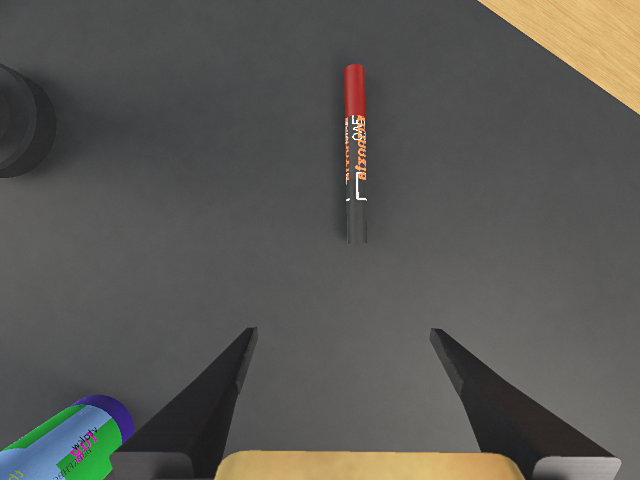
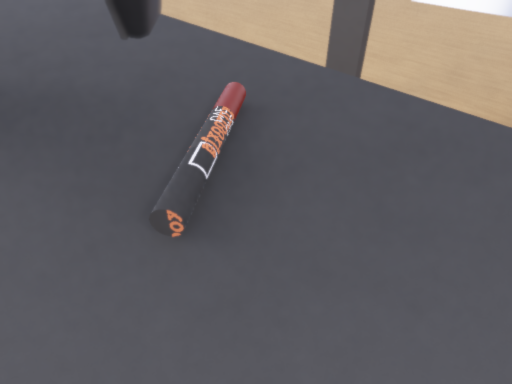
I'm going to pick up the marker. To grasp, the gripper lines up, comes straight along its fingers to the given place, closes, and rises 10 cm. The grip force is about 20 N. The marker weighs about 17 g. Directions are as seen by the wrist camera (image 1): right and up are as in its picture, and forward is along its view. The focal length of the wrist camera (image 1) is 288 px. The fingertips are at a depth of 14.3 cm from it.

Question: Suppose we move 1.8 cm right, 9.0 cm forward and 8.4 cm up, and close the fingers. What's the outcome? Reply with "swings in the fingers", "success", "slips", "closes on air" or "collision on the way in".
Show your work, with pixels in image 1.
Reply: Open fingertips: [303, 192] and [409, 192]
Their height above the table: 0.9 cm
Way in: clear.
The fingers overlap it by 0.9 cm from their tips.
Width at the pads: 1.5 cm
Once gripped, the pads press on it about 5° from head-on.
Weight: about 17 g
Center of mass: [355, 156]
The pads can hold that.
Answer: success

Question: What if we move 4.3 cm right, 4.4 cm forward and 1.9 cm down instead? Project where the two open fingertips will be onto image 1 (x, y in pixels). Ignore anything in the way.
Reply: [338, 339] and [469, 339]

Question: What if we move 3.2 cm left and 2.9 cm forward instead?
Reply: [214, 316] and [356, 317]

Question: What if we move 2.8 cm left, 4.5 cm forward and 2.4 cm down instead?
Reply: [229, 347] and [359, 348]

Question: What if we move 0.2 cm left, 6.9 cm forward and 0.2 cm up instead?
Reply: [275, 299] and [391, 299]
